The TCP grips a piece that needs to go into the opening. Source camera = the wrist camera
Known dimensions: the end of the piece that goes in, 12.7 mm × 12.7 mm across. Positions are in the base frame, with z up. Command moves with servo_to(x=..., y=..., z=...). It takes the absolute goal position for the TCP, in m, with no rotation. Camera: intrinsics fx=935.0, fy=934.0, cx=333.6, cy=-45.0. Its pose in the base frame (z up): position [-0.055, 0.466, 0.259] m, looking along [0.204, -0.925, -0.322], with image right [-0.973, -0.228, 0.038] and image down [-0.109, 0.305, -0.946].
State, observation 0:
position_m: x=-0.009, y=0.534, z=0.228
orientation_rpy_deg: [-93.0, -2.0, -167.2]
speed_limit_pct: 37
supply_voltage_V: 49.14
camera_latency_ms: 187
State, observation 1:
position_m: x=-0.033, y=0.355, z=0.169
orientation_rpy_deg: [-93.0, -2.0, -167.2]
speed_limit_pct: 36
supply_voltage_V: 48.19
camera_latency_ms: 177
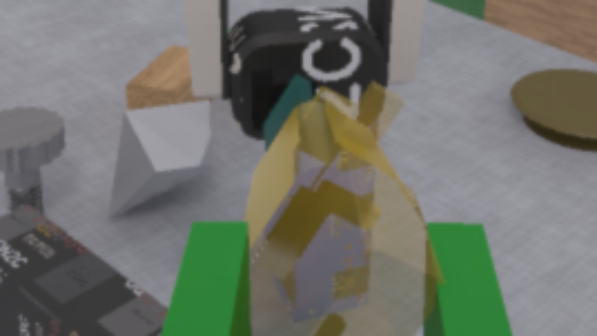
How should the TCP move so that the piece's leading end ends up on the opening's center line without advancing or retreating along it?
servo_to(x=-0.030, y=0.356, z=0.168)
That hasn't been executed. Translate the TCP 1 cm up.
servo_to(x=-0.033, y=0.355, z=0.179)
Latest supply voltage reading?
48.19 V
